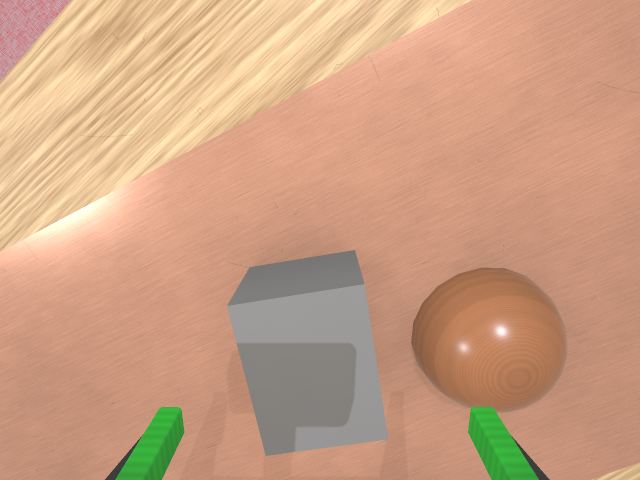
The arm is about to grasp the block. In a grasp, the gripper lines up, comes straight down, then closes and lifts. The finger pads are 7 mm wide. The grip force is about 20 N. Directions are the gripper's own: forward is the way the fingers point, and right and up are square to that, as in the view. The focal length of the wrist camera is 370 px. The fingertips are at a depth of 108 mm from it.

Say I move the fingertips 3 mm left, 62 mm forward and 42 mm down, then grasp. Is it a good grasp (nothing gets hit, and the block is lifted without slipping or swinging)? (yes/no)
yes

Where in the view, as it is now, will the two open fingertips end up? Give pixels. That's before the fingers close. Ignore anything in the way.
[232, 399] and [405, 399]

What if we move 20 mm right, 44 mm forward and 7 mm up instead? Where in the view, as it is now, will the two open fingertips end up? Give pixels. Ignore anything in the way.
[272, 326] and [480, 325]

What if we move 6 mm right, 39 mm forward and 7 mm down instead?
[236, 363] and [445, 363]
